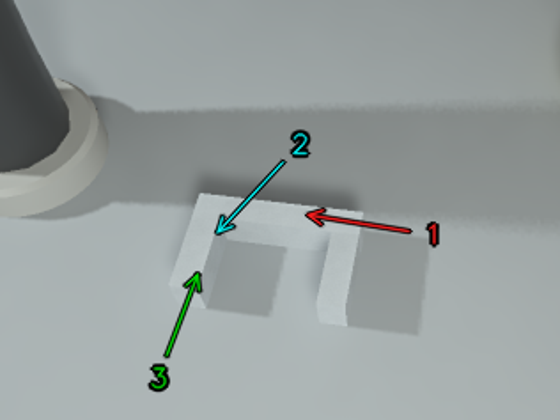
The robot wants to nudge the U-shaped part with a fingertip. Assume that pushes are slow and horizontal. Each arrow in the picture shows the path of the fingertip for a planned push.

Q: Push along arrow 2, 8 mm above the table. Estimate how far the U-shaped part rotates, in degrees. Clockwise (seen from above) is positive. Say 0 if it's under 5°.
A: -22
